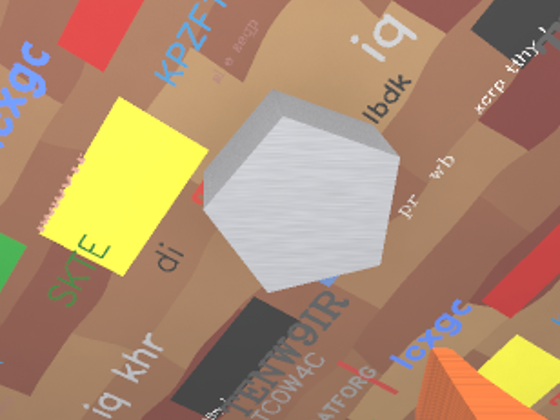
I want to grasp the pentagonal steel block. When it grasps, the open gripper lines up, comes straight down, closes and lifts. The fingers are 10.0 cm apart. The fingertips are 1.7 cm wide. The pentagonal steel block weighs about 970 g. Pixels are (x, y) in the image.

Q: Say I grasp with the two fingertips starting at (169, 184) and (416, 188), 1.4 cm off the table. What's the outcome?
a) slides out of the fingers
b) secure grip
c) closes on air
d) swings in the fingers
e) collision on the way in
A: b
